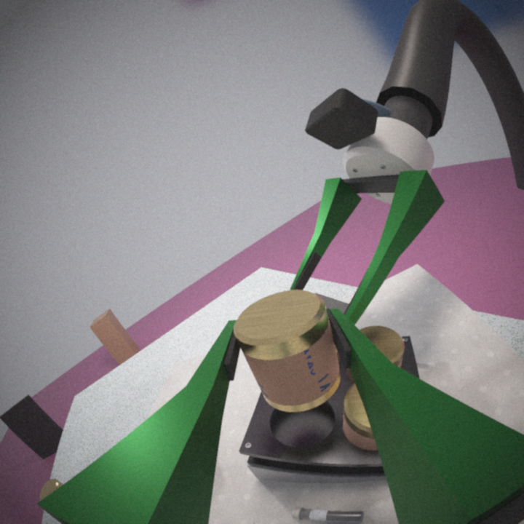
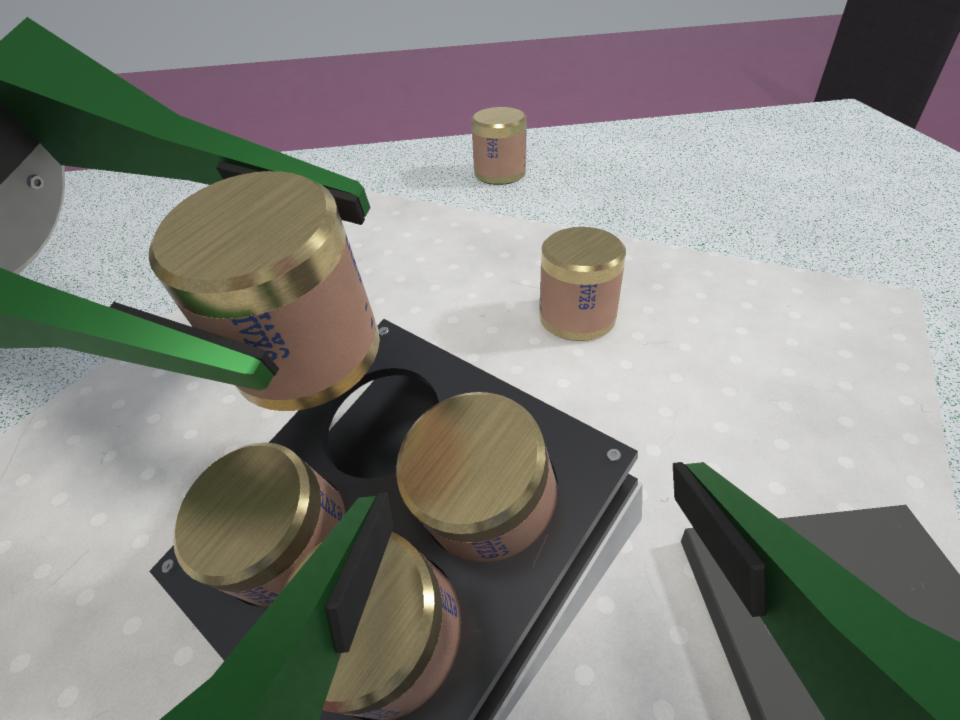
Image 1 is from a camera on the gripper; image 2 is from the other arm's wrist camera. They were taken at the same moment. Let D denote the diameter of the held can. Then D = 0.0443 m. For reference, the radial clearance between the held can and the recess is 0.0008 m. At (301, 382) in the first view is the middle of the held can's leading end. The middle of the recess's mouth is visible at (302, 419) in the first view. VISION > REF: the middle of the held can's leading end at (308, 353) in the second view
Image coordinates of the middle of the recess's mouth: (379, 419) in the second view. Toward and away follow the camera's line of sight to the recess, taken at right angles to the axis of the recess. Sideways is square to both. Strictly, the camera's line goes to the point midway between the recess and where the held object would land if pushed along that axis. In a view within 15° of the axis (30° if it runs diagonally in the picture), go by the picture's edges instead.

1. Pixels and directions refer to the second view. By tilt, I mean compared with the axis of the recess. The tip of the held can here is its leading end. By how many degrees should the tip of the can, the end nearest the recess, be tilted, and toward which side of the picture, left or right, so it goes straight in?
8° to the right

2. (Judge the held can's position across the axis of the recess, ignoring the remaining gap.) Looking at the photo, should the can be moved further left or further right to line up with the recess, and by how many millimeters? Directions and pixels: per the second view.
Further right, 4.9 mm

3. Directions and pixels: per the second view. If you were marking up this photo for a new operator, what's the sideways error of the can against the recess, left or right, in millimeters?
Left, 4.9 mm

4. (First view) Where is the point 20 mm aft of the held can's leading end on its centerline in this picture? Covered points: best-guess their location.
(292, 357)

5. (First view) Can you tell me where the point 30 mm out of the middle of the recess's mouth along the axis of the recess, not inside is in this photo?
(297, 396)

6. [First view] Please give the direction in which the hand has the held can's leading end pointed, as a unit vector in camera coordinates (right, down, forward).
[0.31, 0.91, 0.29]

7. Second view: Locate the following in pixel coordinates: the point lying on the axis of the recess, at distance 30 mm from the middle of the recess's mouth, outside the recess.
(346, 376)

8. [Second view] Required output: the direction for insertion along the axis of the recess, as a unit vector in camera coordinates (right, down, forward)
[0.22, 0.56, 0.80]

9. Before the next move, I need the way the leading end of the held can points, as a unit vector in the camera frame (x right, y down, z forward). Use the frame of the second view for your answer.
[0.09, 0.63, 0.77]

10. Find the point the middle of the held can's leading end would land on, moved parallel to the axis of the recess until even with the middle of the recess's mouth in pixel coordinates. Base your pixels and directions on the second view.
(367, 426)

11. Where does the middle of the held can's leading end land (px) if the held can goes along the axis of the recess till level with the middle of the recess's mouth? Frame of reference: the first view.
(308, 422)

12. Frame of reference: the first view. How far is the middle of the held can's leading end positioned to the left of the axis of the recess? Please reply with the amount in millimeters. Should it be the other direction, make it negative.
-3.6

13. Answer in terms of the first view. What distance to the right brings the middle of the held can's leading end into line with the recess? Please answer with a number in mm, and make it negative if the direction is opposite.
-3.6

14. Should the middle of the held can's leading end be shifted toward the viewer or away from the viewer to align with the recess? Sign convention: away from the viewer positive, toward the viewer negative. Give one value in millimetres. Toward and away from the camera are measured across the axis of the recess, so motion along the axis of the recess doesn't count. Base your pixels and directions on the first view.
3.5
